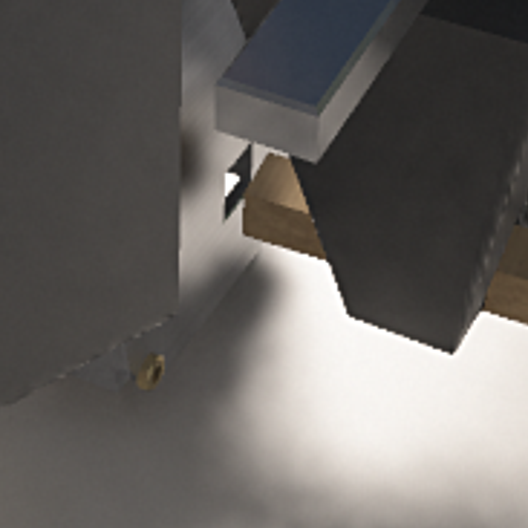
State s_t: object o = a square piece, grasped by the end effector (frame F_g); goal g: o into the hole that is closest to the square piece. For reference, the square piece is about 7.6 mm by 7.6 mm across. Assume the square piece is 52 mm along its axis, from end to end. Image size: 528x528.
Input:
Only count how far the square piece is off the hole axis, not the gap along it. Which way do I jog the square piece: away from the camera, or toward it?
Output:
away
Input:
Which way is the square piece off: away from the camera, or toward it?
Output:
toward
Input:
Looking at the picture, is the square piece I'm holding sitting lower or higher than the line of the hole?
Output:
lower
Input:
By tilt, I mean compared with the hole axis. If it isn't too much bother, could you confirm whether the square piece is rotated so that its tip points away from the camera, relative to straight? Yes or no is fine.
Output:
No
